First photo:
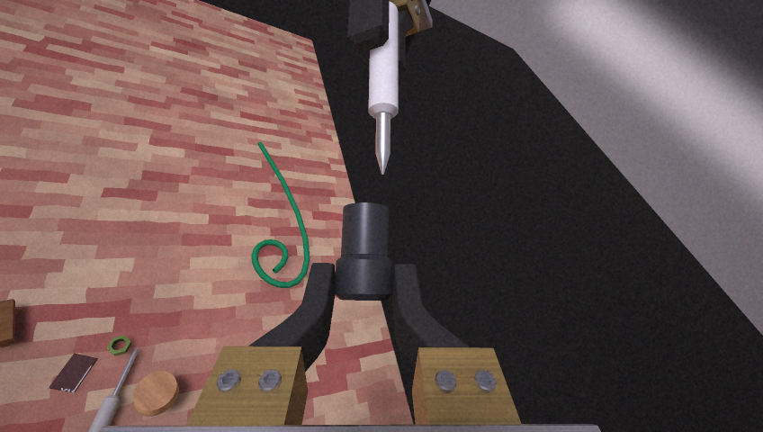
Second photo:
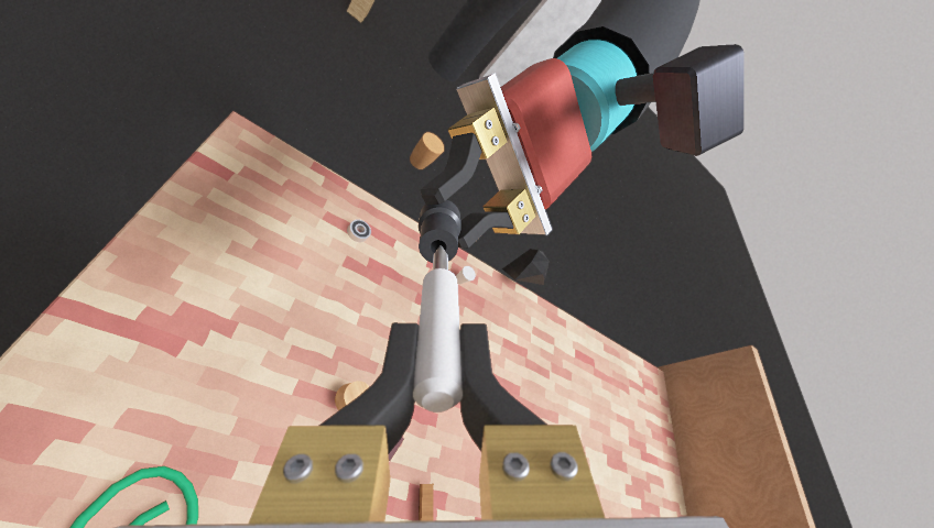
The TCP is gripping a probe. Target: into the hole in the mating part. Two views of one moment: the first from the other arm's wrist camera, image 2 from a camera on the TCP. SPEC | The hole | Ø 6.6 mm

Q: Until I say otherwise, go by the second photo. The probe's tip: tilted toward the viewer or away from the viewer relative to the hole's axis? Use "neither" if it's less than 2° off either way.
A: neither
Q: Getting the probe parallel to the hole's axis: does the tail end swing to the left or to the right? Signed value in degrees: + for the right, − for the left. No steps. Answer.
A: -1
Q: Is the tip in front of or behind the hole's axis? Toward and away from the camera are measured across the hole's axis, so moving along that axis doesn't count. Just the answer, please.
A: in front
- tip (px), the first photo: (382, 174)
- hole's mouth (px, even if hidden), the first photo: (366, 209)
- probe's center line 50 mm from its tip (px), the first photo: (383, 50)
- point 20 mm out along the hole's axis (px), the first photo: (367, 155)
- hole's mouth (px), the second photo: (438, 247)
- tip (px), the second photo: (440, 246)
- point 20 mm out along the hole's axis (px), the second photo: (436, 274)
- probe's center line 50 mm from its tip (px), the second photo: (438, 340)
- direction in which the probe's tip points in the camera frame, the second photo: [-0.05, -0.52, 0.85]
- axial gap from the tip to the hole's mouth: 11 mm
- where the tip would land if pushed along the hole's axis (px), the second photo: (441, 232)
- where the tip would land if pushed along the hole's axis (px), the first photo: (382, 206)
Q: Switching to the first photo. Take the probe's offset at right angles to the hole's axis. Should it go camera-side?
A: No.
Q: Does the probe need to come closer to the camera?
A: No.
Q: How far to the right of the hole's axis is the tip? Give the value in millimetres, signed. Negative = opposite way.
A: 5
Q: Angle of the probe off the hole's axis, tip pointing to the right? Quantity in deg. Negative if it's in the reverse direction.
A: 0
